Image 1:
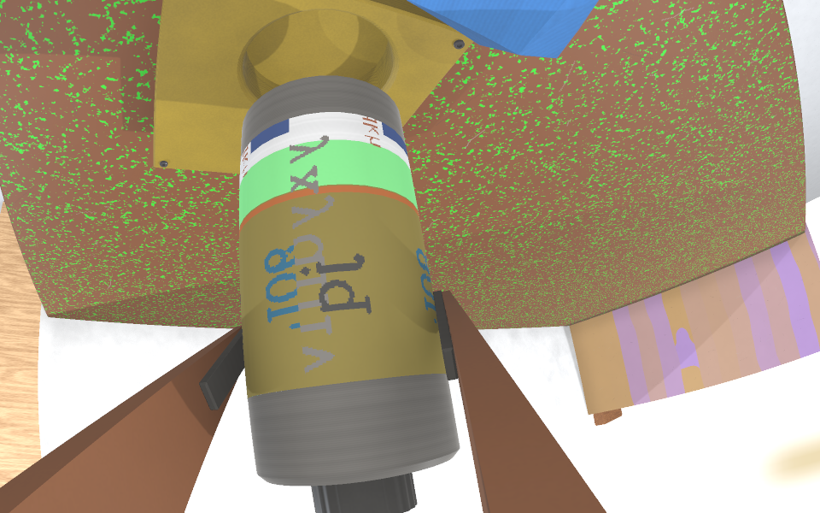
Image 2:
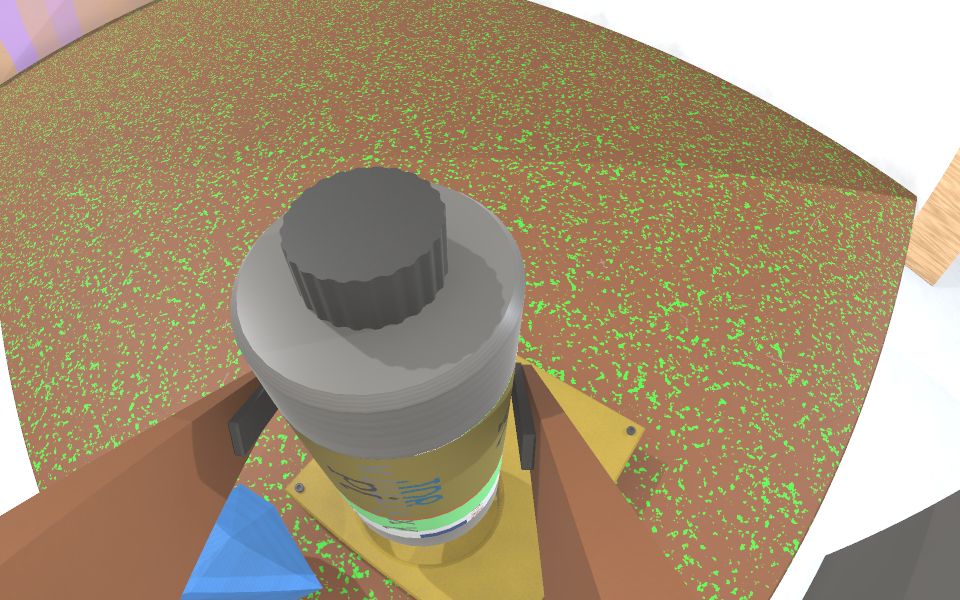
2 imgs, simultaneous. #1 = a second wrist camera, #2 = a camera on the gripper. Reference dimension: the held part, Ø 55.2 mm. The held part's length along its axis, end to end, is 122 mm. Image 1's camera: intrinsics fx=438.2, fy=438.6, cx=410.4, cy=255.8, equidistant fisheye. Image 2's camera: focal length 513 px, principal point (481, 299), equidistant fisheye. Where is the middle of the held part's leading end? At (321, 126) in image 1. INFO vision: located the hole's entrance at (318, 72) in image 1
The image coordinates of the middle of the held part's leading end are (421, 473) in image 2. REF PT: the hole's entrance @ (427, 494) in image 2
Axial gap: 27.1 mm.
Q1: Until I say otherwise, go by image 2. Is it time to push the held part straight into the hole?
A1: Yes. It's lined up and straight, so slide it straight in.
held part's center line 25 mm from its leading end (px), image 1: (325, 188)
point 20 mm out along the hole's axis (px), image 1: (320, 111)
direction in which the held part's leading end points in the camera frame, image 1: [-0.16, -0.93, 0.34]
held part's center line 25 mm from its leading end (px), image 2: (415, 447)
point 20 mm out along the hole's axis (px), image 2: (423, 479)
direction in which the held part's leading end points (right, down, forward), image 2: [-0.02, 0.62, 0.79]
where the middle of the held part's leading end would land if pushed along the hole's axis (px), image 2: (427, 494)
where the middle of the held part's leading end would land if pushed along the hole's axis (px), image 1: (318, 72)
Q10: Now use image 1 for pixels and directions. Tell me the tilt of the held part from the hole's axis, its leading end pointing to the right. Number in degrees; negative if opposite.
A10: 0
